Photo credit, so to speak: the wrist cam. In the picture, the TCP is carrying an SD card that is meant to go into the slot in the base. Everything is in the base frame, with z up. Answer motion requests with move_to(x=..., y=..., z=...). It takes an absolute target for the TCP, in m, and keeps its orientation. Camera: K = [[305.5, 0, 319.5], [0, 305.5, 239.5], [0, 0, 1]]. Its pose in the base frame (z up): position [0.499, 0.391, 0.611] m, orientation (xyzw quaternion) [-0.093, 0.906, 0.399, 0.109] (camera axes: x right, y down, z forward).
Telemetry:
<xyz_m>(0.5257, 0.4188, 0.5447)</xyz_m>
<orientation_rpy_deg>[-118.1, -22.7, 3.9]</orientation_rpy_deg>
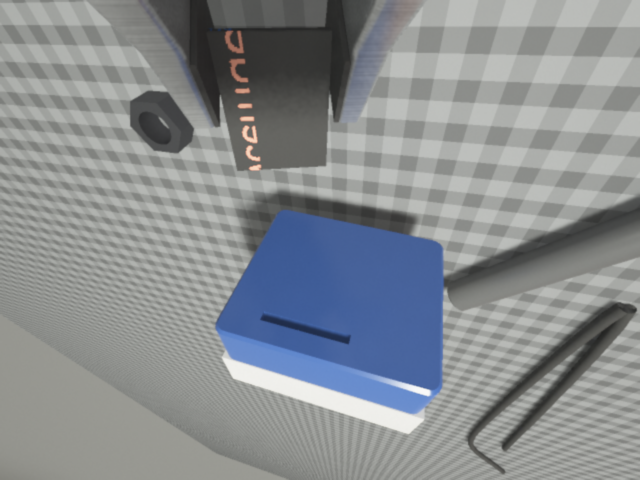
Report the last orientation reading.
[-118.1, -22.7, 3.9]
